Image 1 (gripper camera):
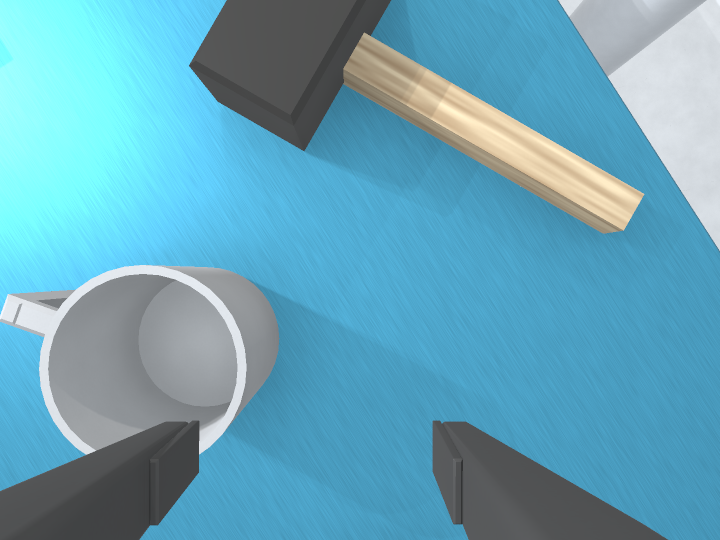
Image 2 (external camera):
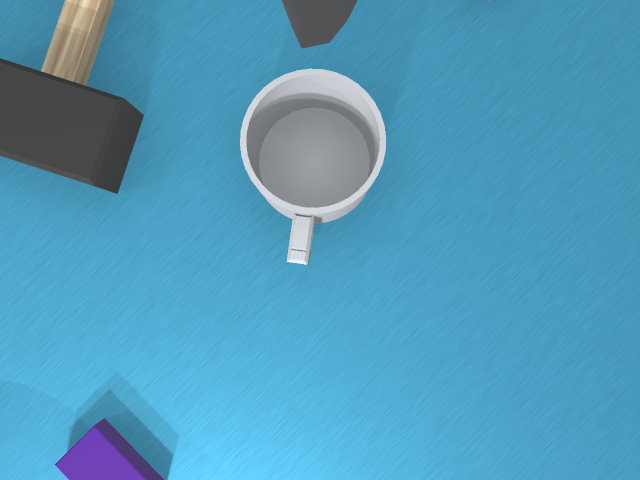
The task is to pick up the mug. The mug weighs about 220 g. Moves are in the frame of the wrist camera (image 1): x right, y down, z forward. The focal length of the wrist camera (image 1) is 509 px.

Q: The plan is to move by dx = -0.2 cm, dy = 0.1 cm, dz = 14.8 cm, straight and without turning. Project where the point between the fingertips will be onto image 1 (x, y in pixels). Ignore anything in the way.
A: (336, 355)

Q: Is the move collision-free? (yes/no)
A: no
